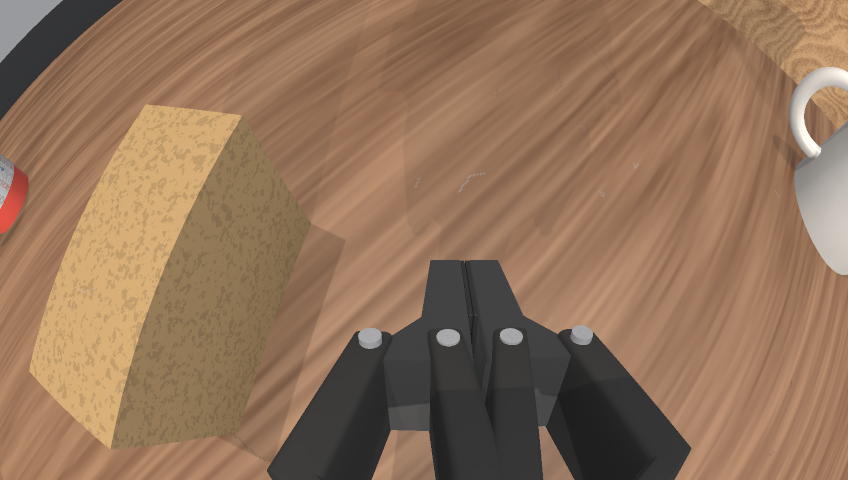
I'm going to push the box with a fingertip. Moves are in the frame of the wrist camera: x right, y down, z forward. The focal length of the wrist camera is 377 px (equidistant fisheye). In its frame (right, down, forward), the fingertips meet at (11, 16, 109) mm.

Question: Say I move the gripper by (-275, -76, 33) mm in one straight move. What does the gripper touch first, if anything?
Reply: The box

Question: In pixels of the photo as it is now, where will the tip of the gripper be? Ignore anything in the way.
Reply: (23, 148)

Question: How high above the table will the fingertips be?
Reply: 15 mm

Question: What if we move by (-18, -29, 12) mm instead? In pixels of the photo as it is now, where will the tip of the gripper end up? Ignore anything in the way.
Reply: (403, 201)
